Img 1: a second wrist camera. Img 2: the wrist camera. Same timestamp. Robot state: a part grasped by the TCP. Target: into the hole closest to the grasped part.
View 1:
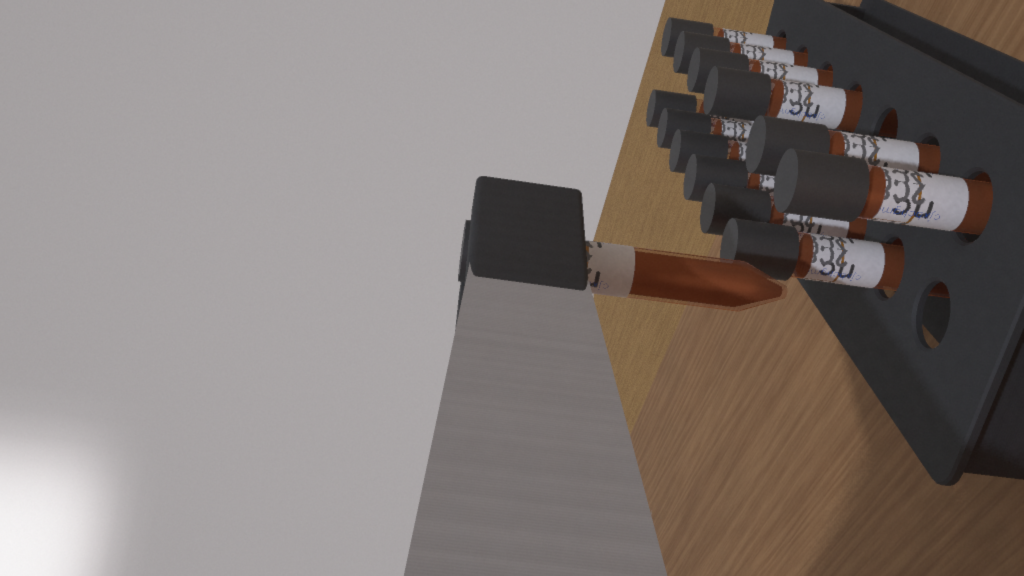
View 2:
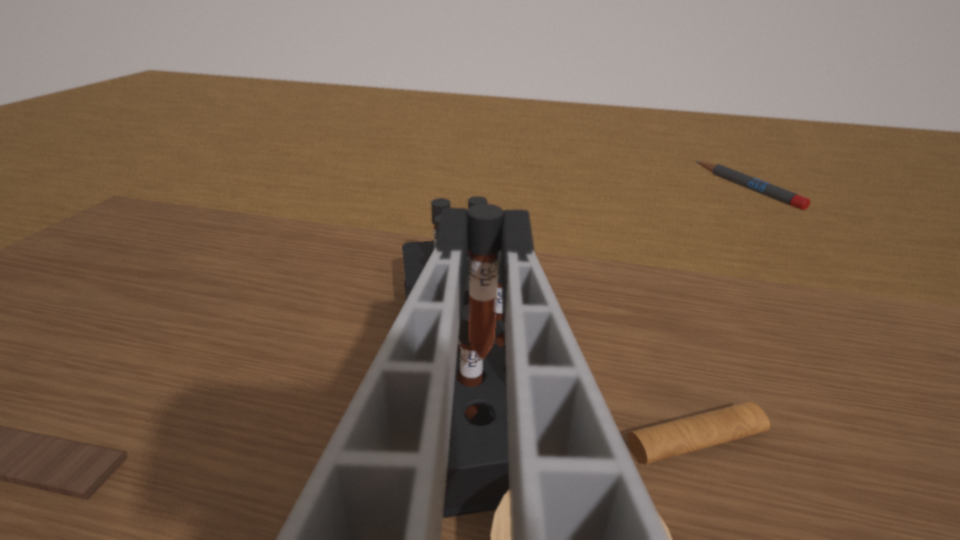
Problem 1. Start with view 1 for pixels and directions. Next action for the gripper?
It's lined up and straight, so slide it straight in.
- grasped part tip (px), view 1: [785, 292]
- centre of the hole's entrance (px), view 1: [930, 314]
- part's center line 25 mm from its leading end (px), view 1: [632, 272]
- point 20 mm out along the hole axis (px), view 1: [810, 298]
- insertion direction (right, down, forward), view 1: [0.99, 0.13, 0.08]
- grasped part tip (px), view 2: [481, 358]
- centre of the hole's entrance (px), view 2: [480, 412]
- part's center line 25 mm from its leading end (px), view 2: [483, 294]
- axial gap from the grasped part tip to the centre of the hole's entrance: 23.8 mm
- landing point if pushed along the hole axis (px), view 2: [479, 410]
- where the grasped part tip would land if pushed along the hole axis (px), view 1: [927, 310]
